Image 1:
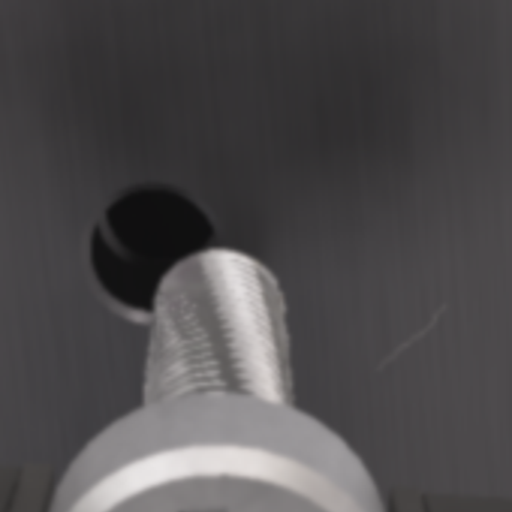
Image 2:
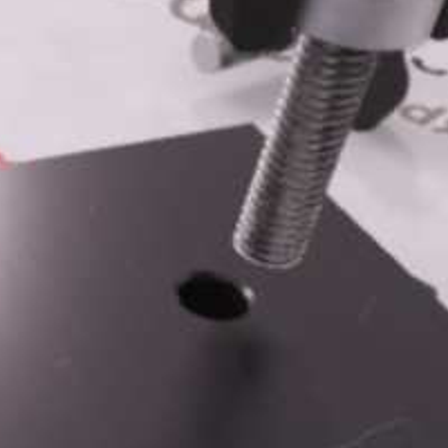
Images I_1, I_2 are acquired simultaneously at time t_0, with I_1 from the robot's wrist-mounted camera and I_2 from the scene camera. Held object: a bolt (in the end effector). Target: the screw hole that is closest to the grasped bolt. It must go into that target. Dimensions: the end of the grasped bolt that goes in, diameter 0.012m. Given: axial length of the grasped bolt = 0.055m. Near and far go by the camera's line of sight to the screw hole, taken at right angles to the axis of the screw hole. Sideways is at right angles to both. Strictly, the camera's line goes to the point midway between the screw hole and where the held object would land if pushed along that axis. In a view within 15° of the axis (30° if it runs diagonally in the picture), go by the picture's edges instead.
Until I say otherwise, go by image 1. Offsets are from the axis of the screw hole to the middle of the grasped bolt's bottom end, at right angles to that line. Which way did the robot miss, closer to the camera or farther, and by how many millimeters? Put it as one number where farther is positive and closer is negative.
+1.2 mm
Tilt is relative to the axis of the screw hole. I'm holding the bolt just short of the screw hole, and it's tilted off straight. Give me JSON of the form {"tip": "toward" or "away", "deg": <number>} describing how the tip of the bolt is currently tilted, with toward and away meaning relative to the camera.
{"tip": "toward", "deg": 2}
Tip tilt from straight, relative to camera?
2° toward the camera.
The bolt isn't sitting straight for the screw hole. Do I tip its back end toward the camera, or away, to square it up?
Toward
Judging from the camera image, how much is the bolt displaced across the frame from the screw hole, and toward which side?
6.7 mm toward the right
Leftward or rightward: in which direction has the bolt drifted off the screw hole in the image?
Rightward
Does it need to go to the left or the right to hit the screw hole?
left
